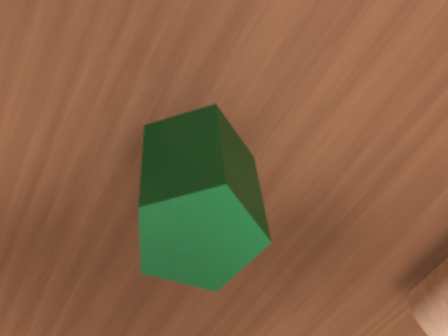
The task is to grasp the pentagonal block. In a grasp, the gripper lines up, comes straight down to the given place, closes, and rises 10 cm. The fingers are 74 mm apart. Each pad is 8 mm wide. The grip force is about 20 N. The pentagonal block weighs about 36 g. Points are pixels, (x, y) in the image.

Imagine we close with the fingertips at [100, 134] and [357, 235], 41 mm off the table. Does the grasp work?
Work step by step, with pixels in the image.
Way in: clear.
The fingers overlap it by 3 mm from their tips.
They only catch its edge, so the first finger pushes it aside.
Answer: No.
